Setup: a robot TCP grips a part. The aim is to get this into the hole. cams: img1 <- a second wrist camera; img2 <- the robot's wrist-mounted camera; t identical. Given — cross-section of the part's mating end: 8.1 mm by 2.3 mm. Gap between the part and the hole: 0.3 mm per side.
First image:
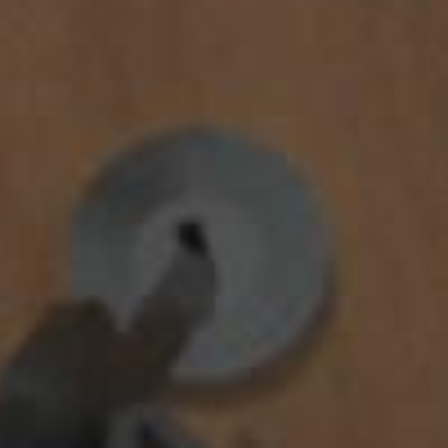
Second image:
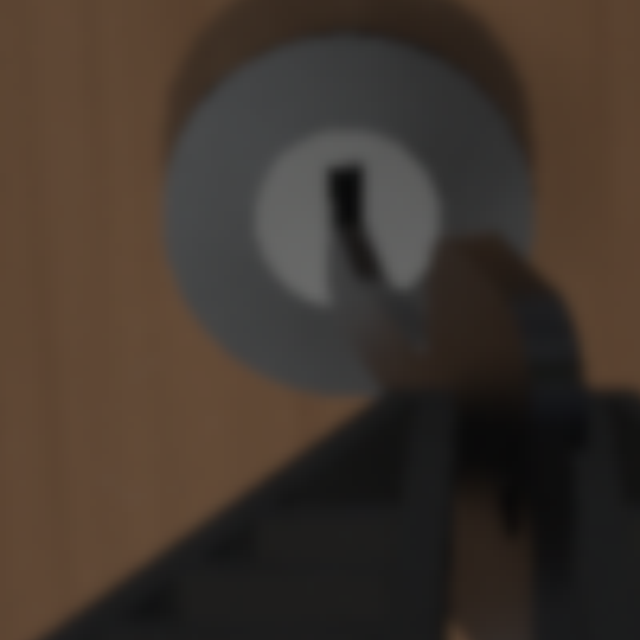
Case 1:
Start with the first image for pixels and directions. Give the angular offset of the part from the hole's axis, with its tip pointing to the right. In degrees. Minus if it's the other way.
15
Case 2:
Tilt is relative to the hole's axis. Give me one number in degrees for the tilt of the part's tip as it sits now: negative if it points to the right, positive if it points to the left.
-15°
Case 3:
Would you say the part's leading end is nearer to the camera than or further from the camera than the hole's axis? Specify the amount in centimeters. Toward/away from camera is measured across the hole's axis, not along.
nearer, 0.07 cm
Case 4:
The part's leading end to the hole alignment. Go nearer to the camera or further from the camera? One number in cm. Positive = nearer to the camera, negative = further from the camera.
-0.07
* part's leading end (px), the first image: (201, 279)
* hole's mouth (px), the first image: (197, 257)
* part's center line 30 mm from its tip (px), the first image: (130, 397)
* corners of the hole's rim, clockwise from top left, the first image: (173, 224), (199, 217), (220, 290), (195, 297)
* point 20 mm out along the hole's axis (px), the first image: (208, 319)
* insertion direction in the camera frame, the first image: [0.05, -0.28, 0.96]
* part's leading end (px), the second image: (340, 260)
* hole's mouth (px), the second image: (347, 219)
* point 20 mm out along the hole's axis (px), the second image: (332, 289)
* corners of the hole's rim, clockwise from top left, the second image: (326, 165), (363, 163), (368, 273), (331, 274)
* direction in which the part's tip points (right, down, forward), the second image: [-0.27, -0.32, 0.91]
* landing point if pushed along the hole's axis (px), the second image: (347, 228)
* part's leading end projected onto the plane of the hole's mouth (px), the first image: (195, 251)
